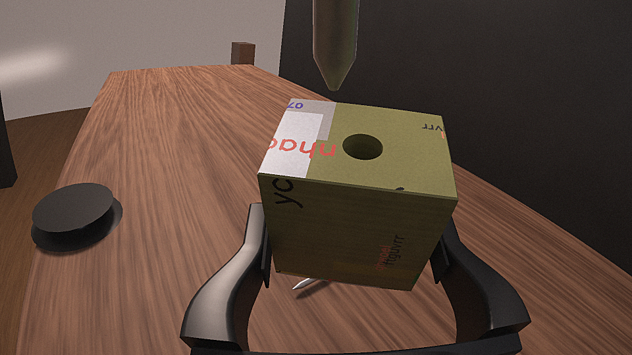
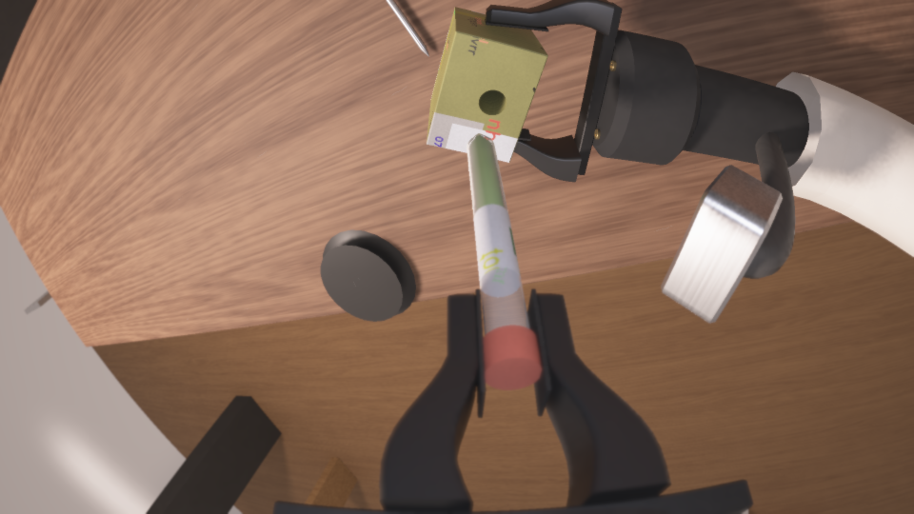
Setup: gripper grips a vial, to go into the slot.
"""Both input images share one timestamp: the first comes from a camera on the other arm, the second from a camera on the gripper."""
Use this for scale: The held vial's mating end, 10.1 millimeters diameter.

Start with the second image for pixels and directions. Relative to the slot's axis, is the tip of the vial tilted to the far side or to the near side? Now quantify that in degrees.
0.8 deg to the near side
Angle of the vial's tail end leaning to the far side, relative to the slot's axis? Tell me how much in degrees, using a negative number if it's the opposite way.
0.8
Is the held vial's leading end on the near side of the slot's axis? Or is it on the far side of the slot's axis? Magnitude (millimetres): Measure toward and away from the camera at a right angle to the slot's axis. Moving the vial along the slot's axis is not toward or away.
7 mm to the far side
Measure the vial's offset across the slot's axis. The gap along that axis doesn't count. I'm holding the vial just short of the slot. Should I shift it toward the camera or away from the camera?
I should shift it toward the camera.
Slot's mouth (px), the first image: [362, 146]
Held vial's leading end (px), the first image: [333, 88]
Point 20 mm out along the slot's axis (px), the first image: [370, 80]
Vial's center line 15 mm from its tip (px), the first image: [335, 33]
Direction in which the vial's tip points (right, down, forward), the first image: [0.01, 0.69, 0.72]
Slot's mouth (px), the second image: [492, 102]
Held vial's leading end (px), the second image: [479, 136]
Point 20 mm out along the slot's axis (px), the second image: [496, 123]
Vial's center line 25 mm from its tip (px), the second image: [484, 170]
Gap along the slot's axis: 15 mm
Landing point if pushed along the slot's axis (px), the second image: [477, 120]
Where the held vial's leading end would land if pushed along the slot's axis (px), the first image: [331, 133]
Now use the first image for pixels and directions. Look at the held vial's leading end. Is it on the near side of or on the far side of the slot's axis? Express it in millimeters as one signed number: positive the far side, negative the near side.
4
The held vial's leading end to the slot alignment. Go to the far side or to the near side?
Near side
